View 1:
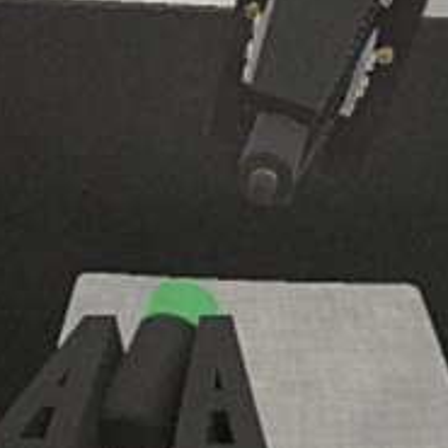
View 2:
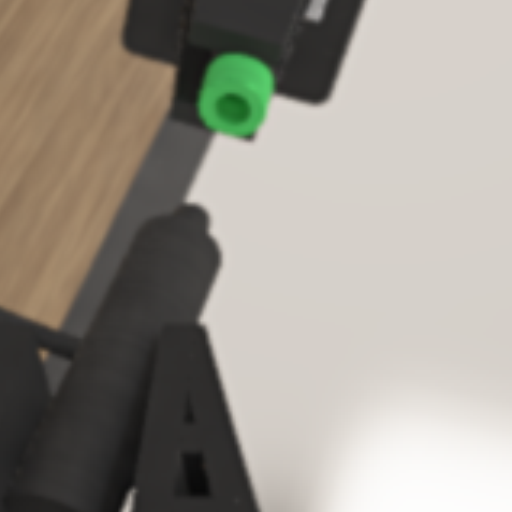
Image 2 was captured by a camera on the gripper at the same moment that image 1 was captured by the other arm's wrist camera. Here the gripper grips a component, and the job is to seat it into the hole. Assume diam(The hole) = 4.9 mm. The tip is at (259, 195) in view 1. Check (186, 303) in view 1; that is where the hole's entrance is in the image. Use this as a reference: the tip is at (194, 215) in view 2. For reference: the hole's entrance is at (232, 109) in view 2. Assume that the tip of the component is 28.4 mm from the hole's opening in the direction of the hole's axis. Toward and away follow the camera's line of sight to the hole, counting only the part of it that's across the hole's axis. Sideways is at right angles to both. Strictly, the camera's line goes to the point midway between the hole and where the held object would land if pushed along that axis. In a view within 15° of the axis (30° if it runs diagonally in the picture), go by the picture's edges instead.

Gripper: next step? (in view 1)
Tilt the component's back end 8 degrees to the near side, pivoting on its tip. Move the component 4 mm left. Then guide it straight in.
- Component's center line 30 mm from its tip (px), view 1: (283, 121)
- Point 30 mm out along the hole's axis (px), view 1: (236, 180)
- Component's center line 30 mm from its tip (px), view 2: (103, 417)
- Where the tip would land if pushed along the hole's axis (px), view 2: (228, 82)
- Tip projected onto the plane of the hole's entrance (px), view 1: (216, 315)
